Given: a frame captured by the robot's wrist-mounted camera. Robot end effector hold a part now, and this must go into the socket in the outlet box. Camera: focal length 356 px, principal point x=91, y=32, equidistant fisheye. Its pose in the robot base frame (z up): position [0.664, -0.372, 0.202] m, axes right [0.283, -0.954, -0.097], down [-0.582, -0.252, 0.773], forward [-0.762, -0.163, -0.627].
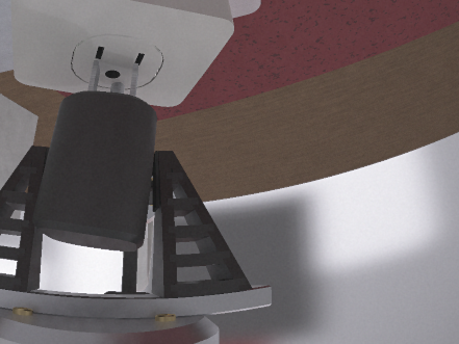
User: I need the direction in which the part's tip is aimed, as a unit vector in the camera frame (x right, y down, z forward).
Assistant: [0.17, -0.76, 0.63]
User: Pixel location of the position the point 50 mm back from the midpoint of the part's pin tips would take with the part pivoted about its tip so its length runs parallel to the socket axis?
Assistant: x=105, y=227
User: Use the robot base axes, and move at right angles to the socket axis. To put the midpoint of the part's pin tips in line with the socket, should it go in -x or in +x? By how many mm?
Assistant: +x, 4.7 mm
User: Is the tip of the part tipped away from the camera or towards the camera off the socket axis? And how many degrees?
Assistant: Away, 1.1°
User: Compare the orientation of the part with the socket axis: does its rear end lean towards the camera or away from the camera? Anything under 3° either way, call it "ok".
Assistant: ok
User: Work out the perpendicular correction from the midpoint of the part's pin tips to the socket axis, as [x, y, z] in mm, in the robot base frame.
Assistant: [4.7, 2.1, 0.0]
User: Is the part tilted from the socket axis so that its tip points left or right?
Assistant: Right
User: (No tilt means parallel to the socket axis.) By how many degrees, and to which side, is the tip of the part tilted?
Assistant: 4.0° to the right
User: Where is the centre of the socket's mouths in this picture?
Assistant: x=116, y=65
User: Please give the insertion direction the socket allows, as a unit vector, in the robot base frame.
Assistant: [0.00, 0.00, -1.00]
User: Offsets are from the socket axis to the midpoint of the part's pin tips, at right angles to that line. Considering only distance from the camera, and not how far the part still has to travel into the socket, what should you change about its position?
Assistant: Move it closer to the camera
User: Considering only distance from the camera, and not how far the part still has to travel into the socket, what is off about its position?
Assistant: It is too far from the camera
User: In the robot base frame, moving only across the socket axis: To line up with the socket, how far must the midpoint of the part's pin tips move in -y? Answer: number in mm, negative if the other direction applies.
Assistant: -2.1
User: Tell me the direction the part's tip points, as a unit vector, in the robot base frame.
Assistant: [0.00, -0.07, -1.00]
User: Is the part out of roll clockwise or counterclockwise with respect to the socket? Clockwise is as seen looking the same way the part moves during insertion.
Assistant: Counterclockwise
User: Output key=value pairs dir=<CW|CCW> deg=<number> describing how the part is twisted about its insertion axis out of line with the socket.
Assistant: dir=CCW deg=15.2
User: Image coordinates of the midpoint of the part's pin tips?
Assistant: x=117, y=75
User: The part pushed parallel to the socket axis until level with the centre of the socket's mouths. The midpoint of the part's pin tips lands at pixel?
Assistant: x=117, y=73
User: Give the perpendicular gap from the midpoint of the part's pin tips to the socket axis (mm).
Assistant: 5.1 mm
